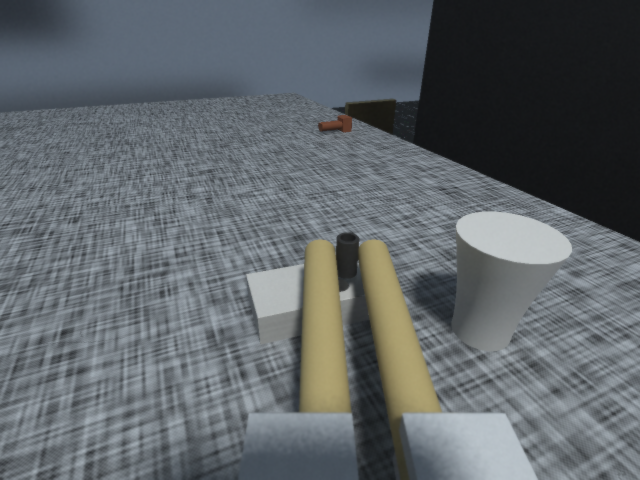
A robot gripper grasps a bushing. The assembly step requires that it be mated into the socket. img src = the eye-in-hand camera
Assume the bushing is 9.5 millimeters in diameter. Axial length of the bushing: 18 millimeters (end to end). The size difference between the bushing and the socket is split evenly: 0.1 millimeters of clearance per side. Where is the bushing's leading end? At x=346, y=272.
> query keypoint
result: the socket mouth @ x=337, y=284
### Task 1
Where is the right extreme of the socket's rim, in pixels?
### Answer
x=348, y=284

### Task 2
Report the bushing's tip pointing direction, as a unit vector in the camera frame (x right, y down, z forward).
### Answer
[0.00, 0.86, 0.52]

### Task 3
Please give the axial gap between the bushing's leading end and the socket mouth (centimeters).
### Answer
0.64

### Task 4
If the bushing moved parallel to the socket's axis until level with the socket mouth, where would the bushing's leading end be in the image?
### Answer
x=345, y=283
